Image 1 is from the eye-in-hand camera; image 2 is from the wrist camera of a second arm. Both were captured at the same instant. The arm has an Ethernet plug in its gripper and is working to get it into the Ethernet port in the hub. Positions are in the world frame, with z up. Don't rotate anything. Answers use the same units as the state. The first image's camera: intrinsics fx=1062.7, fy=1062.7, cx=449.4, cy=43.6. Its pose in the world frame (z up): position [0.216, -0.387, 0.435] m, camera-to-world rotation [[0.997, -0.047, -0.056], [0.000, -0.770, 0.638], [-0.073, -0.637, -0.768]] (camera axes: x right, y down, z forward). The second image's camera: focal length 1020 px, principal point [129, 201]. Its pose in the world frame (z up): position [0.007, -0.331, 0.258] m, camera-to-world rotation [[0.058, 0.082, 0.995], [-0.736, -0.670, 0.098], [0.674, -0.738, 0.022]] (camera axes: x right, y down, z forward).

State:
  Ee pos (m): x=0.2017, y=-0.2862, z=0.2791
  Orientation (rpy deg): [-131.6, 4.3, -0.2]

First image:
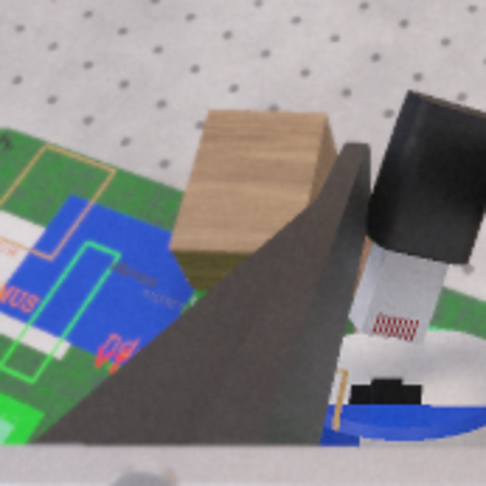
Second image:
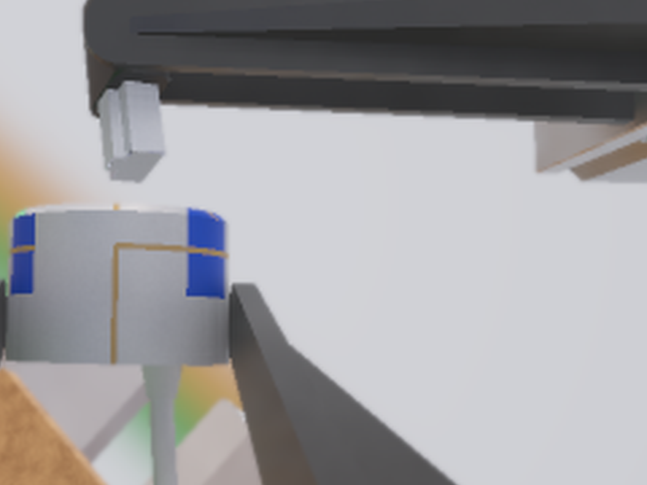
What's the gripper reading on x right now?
0.2017 m

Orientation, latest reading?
[-131.6, 4.3, -0.2]
